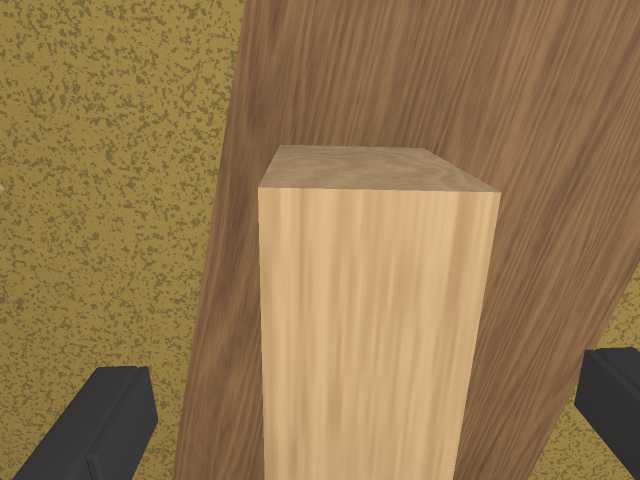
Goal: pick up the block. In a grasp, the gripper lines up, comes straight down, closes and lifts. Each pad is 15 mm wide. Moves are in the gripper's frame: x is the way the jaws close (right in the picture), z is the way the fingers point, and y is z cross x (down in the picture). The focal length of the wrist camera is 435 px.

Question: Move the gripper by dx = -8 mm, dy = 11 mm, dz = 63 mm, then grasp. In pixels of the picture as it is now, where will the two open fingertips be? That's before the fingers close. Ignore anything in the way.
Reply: [196, 304] and [454, 294]

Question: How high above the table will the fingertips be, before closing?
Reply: 52 mm

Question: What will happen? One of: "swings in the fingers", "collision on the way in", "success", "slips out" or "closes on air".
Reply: success

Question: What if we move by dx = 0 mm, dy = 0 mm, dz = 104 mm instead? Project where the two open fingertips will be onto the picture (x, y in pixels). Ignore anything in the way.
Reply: [233, 238] and [444, 230]

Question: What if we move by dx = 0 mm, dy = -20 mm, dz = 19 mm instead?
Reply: [167, 274] and [546, 261]
